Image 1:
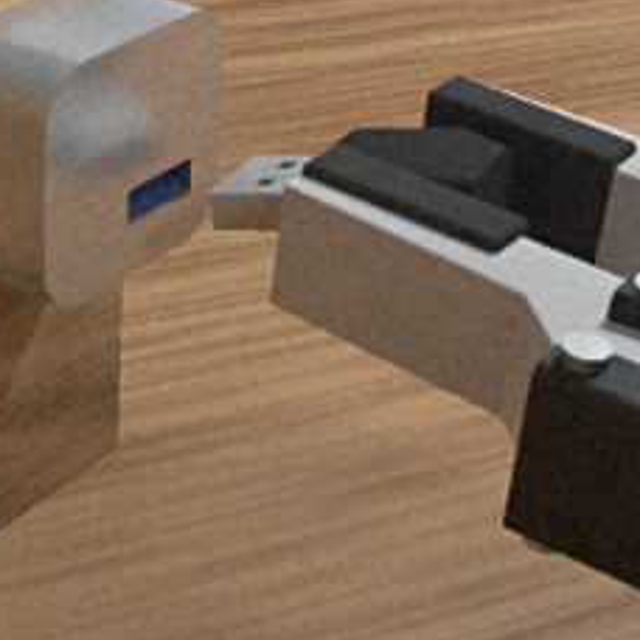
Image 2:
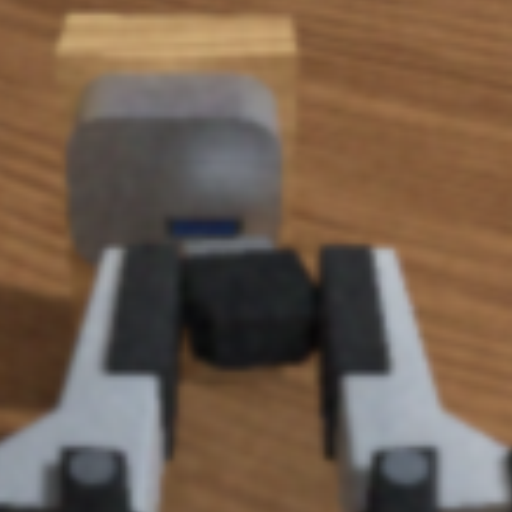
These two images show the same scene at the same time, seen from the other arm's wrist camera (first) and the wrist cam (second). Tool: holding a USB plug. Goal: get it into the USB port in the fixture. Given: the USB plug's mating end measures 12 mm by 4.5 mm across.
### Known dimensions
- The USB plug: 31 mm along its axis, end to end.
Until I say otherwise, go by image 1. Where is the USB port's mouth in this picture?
(159, 192)
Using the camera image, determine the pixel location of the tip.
(234, 192)
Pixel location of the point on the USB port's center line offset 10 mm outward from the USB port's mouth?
(235, 217)
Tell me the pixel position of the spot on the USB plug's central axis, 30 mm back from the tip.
(485, 194)
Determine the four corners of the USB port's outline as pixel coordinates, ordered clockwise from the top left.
(127, 191), (191, 156), (190, 193), (126, 230)
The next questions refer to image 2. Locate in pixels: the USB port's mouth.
(203, 230)
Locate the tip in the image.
(227, 252)
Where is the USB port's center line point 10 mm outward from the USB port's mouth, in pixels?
(203, 268)
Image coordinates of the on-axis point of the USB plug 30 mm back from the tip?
(261, 339)
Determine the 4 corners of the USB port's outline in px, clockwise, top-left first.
(163, 217), (244, 217), (243, 242), (164, 242)
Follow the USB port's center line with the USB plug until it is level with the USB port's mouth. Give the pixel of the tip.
(226, 224)
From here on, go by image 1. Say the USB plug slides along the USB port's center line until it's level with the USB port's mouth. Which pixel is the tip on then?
(178, 173)
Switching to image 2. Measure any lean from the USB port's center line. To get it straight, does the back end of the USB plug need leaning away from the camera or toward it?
Away from the camera
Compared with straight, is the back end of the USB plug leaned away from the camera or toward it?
Toward the camera
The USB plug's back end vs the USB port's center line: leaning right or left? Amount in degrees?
Right, 7 degrees
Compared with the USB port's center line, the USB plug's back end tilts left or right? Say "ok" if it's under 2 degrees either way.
Right
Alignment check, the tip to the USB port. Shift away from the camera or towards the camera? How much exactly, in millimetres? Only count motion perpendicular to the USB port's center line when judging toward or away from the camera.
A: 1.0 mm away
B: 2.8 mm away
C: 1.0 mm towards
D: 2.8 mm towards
A
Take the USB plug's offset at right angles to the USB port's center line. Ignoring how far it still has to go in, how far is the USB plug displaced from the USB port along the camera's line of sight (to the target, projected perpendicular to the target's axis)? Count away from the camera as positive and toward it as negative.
-1.0 mm
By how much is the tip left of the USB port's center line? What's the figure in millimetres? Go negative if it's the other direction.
-3.5
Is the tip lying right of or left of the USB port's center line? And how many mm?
Right, 3.5 mm
